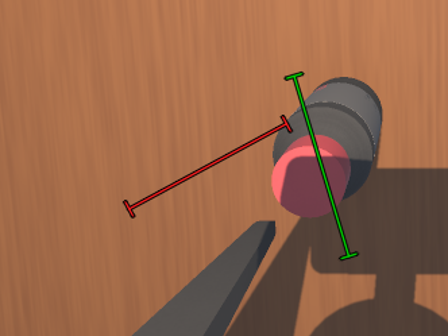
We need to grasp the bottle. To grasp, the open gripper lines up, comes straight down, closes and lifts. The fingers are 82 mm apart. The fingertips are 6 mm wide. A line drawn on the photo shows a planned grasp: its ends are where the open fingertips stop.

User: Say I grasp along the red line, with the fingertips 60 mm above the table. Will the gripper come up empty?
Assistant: Yes.
